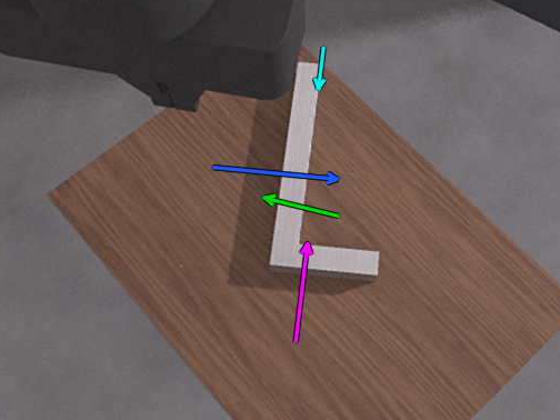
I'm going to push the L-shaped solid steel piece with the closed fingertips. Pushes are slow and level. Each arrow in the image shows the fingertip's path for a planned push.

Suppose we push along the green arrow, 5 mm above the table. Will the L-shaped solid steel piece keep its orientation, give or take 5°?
No
